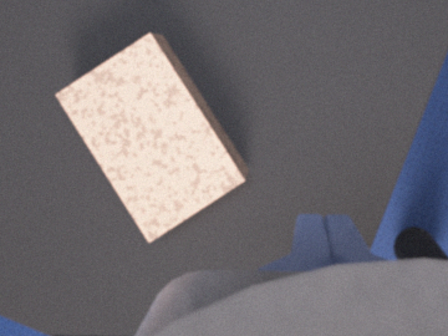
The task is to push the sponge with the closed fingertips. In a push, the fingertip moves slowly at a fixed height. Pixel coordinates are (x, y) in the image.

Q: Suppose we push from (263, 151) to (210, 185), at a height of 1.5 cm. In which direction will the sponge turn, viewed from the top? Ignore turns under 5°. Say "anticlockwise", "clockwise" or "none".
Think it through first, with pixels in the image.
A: In the image, it goes mostly left.
The center of mass is at (156, 133).
The push's line passes below the center of mass.
Pushing left, below the center of mass, turns it clockwise.
Answer: clockwise
